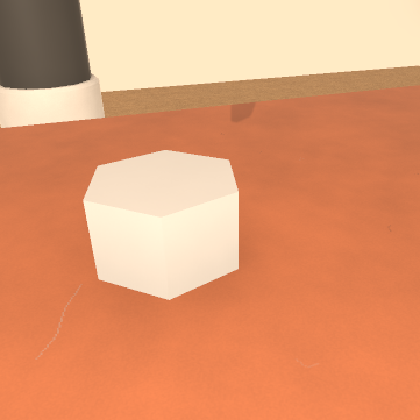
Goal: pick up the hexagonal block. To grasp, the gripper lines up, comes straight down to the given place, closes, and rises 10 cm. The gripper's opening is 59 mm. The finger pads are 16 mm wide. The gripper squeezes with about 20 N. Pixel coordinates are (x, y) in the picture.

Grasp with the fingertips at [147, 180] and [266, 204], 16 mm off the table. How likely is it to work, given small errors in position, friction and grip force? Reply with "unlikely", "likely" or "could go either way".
could go either way
